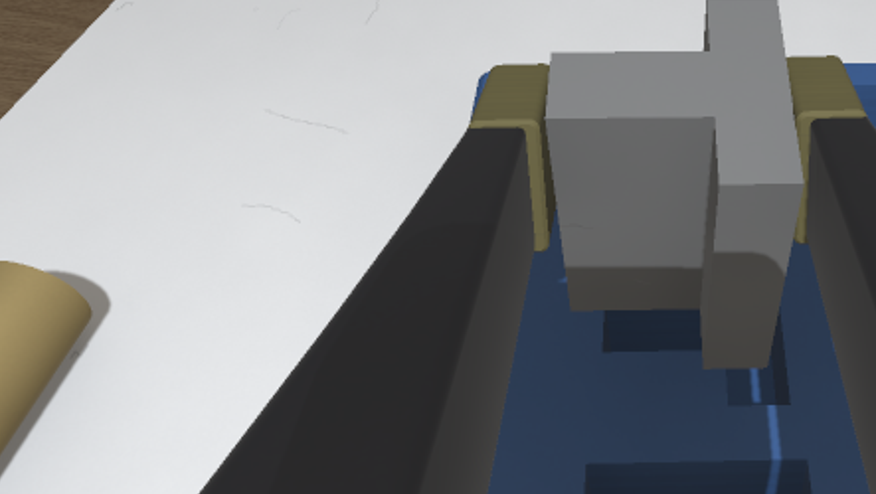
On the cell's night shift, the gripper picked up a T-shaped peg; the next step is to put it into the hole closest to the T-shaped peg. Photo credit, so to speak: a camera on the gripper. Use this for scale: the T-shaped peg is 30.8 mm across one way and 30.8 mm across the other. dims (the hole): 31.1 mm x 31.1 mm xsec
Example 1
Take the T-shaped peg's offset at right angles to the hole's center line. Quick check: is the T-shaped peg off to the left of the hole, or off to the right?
It's off to the left.
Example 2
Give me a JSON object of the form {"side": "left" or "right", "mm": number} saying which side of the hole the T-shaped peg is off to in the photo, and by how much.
{"side": "left", "mm": 4.4}
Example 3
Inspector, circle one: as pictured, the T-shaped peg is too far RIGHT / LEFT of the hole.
Left
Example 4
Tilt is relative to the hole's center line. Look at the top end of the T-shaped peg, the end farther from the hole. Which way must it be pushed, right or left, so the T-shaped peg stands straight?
Left
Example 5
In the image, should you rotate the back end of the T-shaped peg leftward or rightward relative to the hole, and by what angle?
Leftward, 1.6°
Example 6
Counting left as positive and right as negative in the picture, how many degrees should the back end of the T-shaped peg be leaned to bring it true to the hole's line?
1.6°
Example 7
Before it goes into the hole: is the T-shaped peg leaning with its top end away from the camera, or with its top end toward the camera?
toward
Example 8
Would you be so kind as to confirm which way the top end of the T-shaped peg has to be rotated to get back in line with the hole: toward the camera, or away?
Away
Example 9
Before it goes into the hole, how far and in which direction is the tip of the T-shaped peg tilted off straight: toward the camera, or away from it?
5.6° away from the camera
